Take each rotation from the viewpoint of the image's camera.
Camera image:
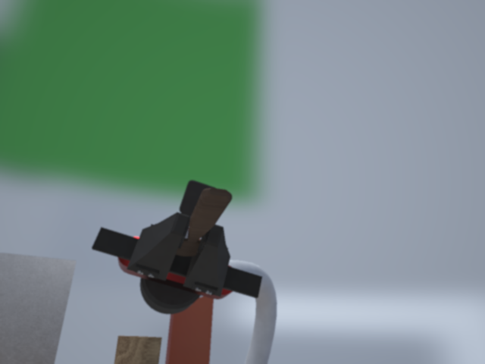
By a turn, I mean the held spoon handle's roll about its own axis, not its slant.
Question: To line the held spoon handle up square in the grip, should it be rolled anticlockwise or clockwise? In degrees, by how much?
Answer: Clockwise, 12°
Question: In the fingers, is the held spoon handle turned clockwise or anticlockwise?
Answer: Anticlockwise
